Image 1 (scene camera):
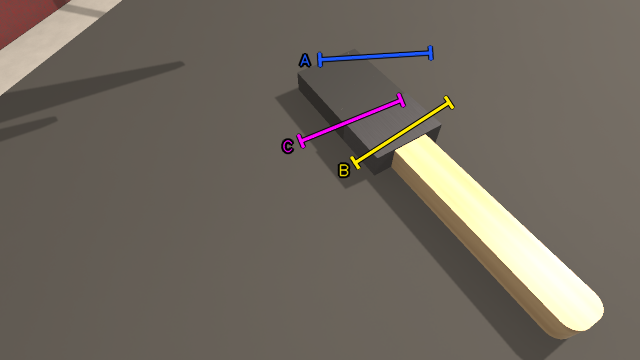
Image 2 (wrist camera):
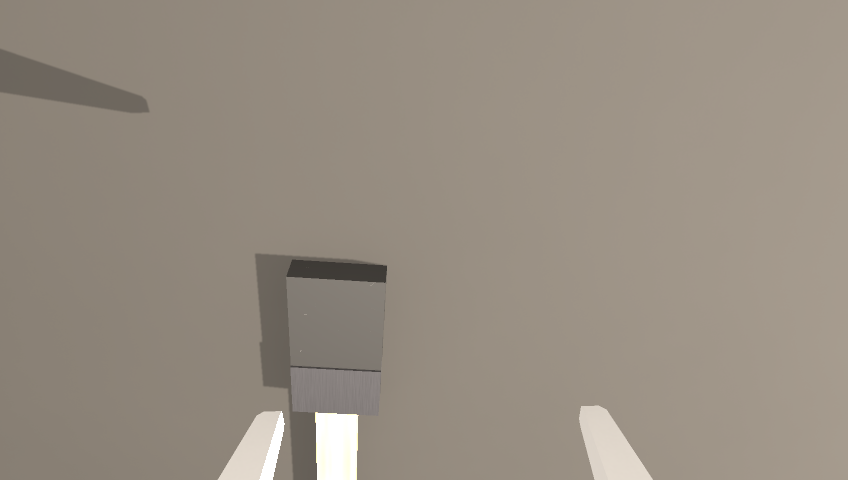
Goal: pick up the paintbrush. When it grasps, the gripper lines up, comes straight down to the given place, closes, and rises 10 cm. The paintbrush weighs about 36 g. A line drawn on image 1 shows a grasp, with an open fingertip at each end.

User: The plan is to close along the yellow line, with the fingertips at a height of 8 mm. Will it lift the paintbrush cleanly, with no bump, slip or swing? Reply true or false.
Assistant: true
